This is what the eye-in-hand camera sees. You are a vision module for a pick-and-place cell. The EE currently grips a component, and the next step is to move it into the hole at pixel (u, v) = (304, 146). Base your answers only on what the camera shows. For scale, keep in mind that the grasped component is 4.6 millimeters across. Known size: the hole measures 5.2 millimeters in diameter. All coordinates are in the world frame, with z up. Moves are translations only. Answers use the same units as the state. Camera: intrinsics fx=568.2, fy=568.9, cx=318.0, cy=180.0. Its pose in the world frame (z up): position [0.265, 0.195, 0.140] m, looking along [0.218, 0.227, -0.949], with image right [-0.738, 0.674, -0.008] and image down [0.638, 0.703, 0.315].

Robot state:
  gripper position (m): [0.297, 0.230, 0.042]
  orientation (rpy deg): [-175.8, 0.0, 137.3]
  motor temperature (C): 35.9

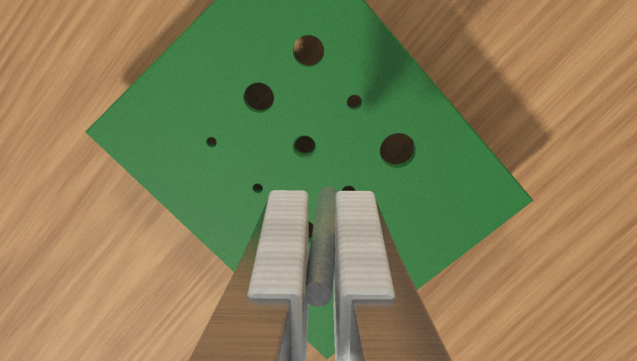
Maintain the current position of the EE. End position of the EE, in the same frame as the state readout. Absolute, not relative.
[0.297, 0.230, 0.042]
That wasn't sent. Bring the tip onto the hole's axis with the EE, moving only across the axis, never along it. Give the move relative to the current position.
[0.000, -0.009, 0.000]
